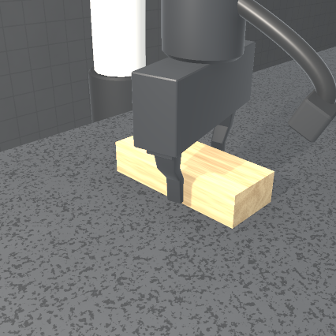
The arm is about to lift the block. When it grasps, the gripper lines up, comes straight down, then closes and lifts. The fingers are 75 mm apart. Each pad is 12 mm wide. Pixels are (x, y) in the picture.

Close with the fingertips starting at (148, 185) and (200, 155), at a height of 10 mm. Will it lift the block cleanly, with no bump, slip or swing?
Yes
